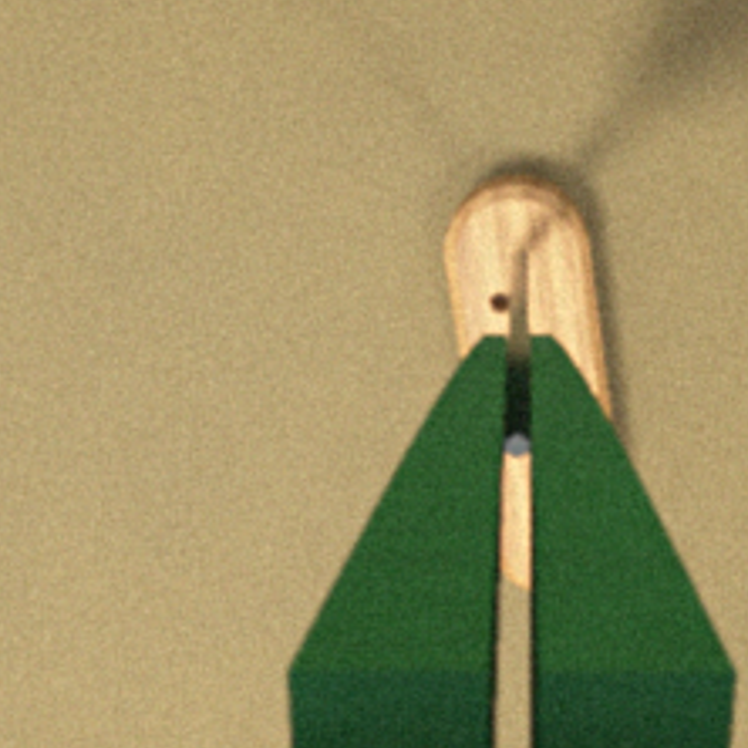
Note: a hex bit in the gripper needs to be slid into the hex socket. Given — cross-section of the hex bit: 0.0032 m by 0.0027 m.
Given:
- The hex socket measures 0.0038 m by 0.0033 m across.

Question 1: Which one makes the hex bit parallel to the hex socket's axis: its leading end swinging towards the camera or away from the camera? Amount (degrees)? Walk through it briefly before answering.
Leading end at (520, 257)
50 mm back along its center line: (518, 390)
If it were straight, that would be at (518, 390)
The difference has a component of 0.0 px away from the camera
At about 8.0 px/mm, that's 0.0 / 8.0 = 0.0 mm
Its tail end leans asin(0.0 / 50) = 0° that way
=> 0°
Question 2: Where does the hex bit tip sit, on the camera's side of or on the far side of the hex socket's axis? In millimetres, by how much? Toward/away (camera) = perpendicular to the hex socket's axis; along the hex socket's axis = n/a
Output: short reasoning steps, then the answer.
Leading end at (520, 257), hex socket at (500, 303)
Gap along the axis ≈ 2.6 mm
Pushed straight in, it lands at (520, 252)
Its miss has a component of 51.0 px towards the camera
Scale that way ≈ 6.23 px/mm
Offset = 51.0 / 6.23 = 8.2 mm
=> camera's side, 8.2 mm
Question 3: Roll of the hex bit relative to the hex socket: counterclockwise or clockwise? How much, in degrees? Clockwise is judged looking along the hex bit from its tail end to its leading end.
Hard to tell from this view: somewhere between 40° clockwise and 1° counterclockwise. A closer look or another angle would help.
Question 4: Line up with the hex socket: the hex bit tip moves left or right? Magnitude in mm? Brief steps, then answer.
Leading end at (520, 257), hex socket at (500, 303)
Gap along the axis ≈ 2.6 mm
Pushed straight in, it lands at (520, 252)
Its miss has a component of 18.1 px right
Scale that way ≈ 6.57 px/mm
Offset = 18.1 / 6.57 = 2.8 mm
=> left, 2.8 mm
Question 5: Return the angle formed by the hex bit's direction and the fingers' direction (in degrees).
0°
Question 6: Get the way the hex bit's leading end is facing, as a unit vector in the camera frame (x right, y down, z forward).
[-0.04, -0.35, 0.94]
